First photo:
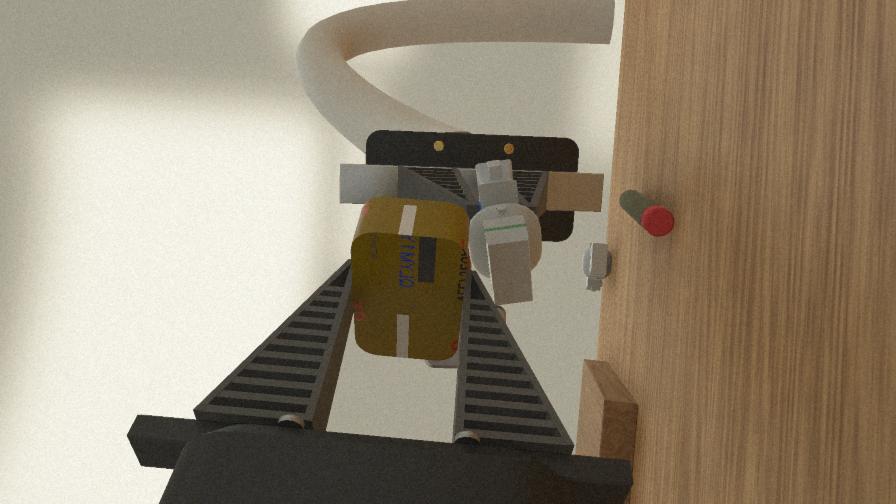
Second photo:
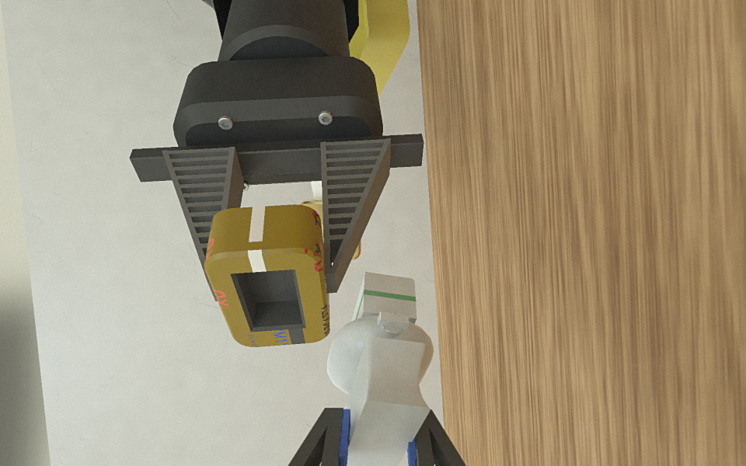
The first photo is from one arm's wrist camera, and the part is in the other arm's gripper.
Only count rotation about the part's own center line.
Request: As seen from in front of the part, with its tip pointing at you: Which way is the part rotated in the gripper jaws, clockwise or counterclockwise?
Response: counterclockwise
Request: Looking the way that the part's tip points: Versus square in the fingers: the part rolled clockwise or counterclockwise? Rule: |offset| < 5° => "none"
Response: clockwise
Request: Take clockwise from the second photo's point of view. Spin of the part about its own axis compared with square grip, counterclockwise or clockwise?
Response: clockwise
